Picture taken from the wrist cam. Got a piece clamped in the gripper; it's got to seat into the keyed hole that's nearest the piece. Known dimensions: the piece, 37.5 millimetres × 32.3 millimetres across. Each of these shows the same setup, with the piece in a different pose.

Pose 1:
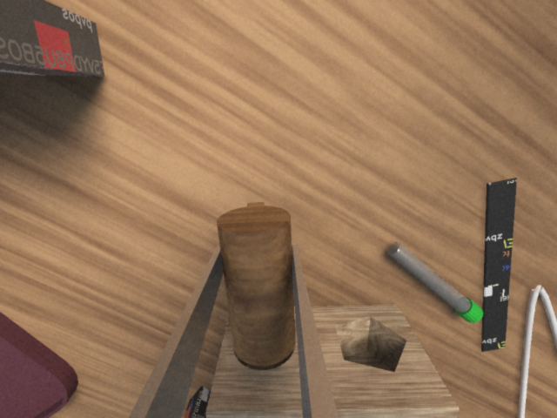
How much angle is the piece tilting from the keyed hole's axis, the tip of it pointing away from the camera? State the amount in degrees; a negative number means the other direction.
-0.3
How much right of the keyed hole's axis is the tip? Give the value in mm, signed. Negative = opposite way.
0.3
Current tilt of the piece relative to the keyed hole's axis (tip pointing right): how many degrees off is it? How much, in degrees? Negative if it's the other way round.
1.6
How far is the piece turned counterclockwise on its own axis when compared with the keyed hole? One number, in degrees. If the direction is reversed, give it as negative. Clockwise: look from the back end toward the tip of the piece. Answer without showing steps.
2.3
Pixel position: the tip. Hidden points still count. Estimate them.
(264, 339)
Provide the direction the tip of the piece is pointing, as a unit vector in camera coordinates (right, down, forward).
[0.05, 0.94, 0.34]
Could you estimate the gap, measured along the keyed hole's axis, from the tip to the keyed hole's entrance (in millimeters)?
9.0 mm

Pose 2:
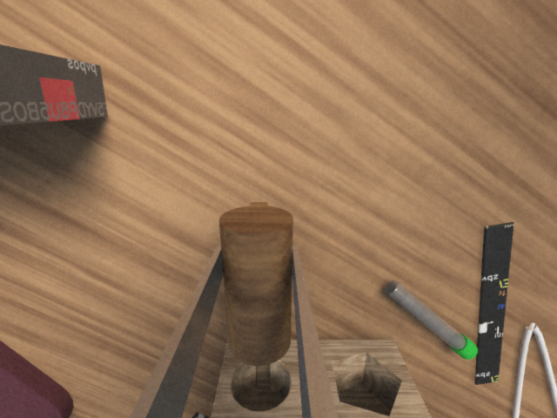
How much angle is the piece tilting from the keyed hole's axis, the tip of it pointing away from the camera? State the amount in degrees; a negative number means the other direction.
0.0
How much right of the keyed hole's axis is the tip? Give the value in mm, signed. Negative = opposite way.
0.0
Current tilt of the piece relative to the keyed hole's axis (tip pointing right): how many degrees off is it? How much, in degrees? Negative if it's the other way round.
0.0
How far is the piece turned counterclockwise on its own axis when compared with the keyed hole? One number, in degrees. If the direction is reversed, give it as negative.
0.0
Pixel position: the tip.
(259, 339)
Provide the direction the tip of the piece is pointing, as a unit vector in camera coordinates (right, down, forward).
[0.00, 0.94, 0.35]
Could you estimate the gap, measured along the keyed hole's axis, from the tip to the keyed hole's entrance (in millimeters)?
29.4 mm

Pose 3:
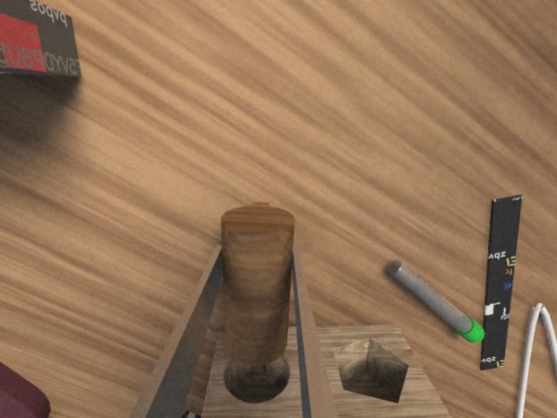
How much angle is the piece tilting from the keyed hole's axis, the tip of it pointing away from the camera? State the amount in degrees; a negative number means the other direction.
0.3
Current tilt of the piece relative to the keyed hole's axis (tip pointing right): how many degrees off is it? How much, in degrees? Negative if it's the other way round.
-2.2
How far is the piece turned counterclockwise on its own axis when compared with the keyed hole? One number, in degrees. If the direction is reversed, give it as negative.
-2.1
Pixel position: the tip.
(256, 339)
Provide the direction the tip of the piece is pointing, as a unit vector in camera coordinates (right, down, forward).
[-0.04, 0.94, 0.34]
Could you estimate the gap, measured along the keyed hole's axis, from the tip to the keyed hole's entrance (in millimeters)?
12.3 mm

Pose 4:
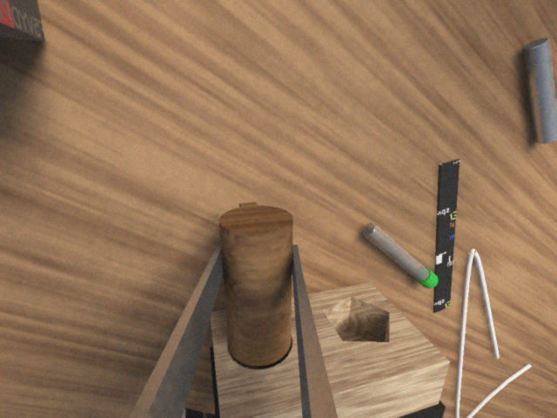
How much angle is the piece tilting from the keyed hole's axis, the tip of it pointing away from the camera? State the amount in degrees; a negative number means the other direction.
0.0
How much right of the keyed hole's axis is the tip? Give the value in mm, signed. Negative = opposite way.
0.0
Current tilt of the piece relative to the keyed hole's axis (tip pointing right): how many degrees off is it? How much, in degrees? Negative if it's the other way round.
0.0
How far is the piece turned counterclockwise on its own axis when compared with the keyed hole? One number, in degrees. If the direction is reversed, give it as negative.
0.0
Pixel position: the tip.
(259, 339)
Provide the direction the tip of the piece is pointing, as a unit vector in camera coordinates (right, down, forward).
[0.00, 0.94, 0.35]
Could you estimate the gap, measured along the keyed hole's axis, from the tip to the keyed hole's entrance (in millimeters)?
0.8 mm

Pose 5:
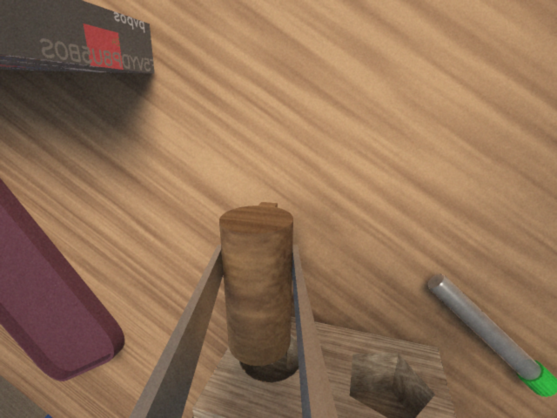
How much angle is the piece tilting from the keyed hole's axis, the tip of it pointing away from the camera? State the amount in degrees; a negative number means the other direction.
0.0
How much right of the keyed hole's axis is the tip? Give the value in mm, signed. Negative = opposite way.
-5.9
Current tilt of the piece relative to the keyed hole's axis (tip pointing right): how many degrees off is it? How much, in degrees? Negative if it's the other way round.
-0.2
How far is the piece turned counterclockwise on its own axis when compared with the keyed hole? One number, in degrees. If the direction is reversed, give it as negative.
3.4
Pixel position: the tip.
(259, 339)
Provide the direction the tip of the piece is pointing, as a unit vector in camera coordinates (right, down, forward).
[0.00, 0.94, 0.35]
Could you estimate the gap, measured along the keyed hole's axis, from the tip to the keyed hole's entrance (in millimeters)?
8.5 mm

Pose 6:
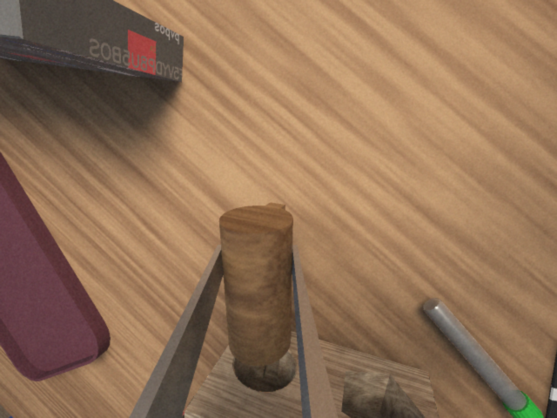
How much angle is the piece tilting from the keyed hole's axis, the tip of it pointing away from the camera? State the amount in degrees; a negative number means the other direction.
3.8
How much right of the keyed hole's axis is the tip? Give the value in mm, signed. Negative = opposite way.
-4.1
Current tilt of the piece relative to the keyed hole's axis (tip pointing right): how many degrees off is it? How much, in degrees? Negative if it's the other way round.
5.7
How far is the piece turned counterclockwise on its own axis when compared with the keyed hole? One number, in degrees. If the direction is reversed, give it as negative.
-8.4
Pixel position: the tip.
(259, 339)
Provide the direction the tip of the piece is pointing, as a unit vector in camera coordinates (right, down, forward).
[0.00, 0.94, 0.35]
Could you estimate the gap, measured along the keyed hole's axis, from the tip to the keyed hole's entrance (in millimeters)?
13.8 mm

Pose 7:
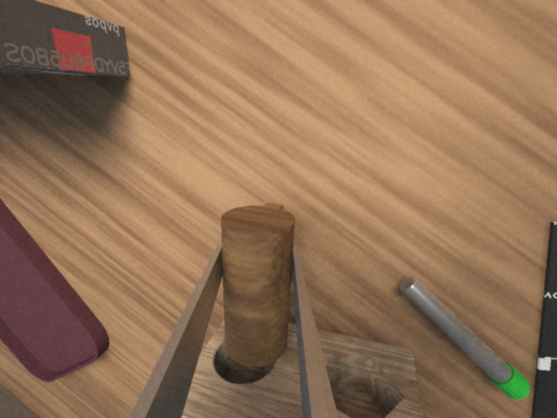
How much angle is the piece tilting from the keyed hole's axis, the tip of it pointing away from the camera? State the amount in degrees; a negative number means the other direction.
-0.7
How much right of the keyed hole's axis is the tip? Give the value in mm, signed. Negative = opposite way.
6.0
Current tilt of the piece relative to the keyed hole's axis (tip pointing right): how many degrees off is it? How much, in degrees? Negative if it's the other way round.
-2.3
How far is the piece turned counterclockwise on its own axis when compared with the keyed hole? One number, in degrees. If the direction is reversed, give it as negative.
-3.1
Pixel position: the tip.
(256, 340)
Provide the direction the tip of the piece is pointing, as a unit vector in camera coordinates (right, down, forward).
[-0.04, 0.94, 0.33]
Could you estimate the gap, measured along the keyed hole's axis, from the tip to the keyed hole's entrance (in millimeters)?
10.0 mm
